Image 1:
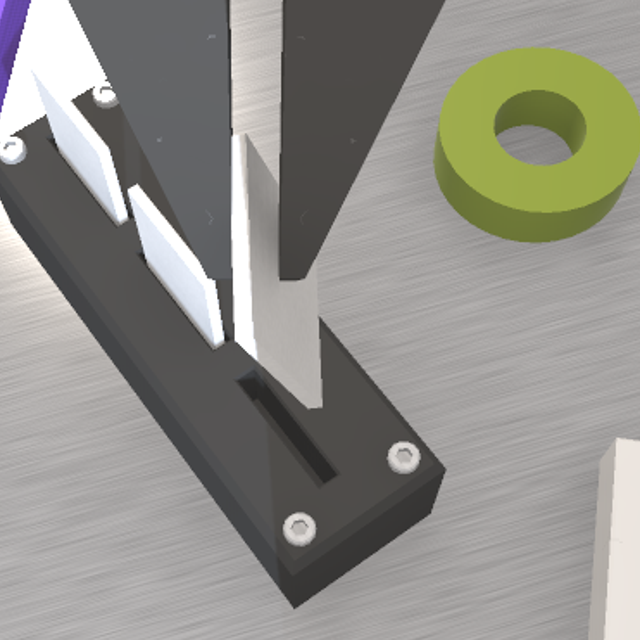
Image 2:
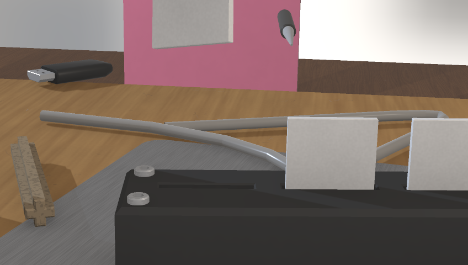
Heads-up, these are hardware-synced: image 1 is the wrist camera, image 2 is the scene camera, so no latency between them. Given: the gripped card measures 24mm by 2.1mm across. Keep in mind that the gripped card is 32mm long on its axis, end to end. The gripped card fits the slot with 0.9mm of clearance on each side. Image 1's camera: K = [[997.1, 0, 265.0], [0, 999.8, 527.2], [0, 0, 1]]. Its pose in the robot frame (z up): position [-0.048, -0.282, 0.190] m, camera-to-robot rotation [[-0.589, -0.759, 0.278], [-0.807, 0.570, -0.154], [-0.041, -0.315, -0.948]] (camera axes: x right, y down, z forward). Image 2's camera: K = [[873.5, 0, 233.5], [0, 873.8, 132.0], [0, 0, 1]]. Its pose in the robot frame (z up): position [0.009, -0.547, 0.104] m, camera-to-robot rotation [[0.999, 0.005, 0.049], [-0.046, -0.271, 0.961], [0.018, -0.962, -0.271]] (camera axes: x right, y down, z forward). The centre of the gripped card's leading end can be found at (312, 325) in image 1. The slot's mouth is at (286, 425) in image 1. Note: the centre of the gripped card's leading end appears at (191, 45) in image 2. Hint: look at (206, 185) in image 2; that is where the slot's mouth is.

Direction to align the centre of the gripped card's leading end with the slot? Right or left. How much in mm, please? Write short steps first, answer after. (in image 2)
Lower end at (191, 45), slot at (206, 185)
Gap along the axis ≈ 38.6 mm
Pushed straight in, it lands at (190, 188)
Its miss has a component of 15.8 px left
Scale that way ≈ 3.72 px/mm
Offset = 15.8 / 3.72 = 4.2 mm
=> right, 4.2 mm
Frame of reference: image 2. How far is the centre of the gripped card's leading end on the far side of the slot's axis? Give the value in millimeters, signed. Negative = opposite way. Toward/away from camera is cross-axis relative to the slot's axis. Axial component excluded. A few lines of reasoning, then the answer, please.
Image 2: lower end at (191, 45), slot at (206, 185)
Image 1: lower end at (312, 325), slot at (286, 425)
Let g be the gap along the axis, d the offset away from image 2's camera, and s the offset to the right in image 2
s ≈ -4.2 mm
In image 2 it looks 35.6 mm out along the axis: 0.94 g + 0.33 d = 35.6
In image 1 it looks 4.4 mm across the axis (right is positive): -0.84 d - 0.55 s = 4.4
Solving: g = 38.7 mm, d = -2.5 mm
=> -2.5
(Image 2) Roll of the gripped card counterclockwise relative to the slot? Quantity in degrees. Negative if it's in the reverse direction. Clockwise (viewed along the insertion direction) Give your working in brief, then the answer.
Across its lower end, its midline runs from (154, 49) to (230, 42)
Matched to the slot, that would run from (144, 45) to (238, 46)
So it's rolled about 35° clockwise
=> -35
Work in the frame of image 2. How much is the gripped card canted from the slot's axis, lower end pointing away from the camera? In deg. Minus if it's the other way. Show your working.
If it were straight, the gripped card would be seen about 80° from end-on
It's seen about 98° from end-on
Its tail end leans 98 - 80 = 18° away from the camera, so its lower end points toward the camera
=> -18
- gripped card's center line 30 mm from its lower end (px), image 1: (245, 241)
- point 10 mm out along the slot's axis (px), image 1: (285, 401)
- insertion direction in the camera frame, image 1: [0.04, 0.31, 0.95]
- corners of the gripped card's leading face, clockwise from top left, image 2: (152, 48), (228, 41), (233, 43), (156, 49)
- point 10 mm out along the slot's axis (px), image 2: (206, 150)
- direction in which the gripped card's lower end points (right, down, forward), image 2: [-0.01, 1.00, -0.04]
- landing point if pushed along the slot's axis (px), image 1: (311, 435)
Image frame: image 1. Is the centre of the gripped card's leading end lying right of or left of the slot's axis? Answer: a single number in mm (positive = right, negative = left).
4.5
